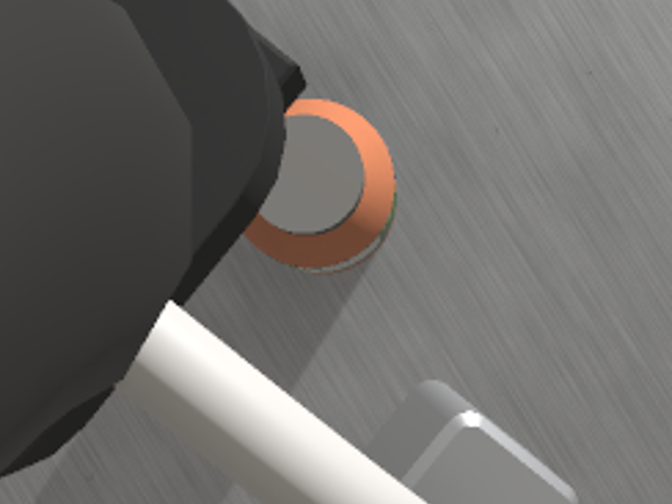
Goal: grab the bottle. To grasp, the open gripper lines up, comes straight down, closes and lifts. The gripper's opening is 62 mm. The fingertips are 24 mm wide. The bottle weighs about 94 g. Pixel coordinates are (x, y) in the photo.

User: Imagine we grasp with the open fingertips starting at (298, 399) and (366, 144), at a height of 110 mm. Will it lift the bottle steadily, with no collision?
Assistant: No
